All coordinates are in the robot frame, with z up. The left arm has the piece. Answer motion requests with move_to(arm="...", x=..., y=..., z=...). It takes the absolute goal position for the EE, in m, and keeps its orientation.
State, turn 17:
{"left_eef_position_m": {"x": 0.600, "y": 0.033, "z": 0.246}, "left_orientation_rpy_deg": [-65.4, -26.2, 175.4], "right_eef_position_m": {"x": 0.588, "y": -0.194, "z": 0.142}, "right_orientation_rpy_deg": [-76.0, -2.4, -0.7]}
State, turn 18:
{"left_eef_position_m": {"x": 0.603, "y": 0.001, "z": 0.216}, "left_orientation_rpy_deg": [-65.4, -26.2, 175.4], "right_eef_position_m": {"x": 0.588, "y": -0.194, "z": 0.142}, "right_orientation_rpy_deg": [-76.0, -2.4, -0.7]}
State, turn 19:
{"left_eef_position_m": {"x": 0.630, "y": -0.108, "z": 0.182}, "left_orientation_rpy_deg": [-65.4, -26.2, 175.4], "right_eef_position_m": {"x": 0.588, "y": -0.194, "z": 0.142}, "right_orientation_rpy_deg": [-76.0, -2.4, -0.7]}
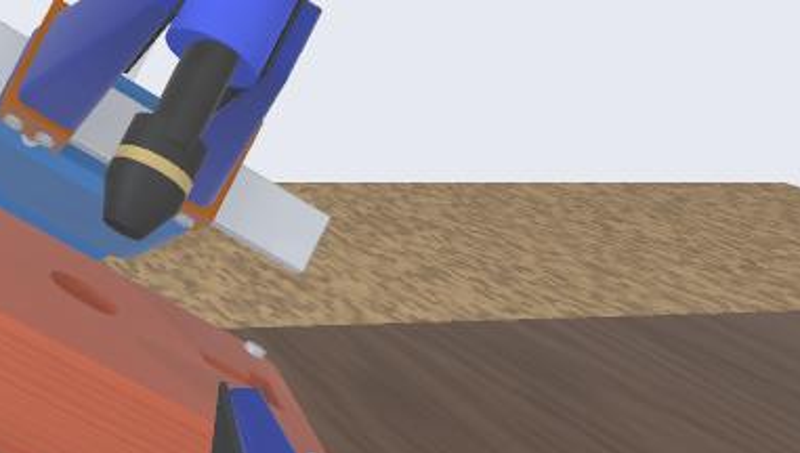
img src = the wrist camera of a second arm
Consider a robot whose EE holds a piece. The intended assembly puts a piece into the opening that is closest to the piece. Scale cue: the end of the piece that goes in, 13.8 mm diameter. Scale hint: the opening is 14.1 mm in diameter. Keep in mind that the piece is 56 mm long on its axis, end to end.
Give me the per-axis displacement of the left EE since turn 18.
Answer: {"x": 0.027, "y": -0.109, "z": -0.034}

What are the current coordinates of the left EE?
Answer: {"x": 0.630, "y": -0.108, "z": 0.182}
